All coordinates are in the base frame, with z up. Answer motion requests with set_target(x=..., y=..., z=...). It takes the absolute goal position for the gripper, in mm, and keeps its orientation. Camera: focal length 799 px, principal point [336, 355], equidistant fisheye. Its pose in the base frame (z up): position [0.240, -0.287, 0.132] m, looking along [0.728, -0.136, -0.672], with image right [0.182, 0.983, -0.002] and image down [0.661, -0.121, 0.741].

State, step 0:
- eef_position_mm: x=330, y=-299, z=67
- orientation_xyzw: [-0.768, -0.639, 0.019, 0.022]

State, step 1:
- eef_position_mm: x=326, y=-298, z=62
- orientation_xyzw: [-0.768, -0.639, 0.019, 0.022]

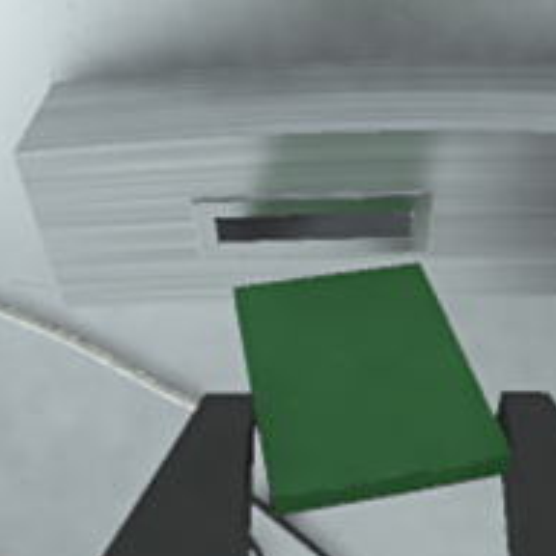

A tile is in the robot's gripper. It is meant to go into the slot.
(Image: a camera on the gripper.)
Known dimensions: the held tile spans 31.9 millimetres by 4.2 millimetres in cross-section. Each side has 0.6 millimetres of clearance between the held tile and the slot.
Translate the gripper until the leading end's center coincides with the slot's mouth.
set_target(x=319, y=-299, z=55)

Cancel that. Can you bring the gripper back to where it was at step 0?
set_target(x=330, y=-299, z=67)

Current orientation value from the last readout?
[-0.768, -0.639, 0.019, 0.022]
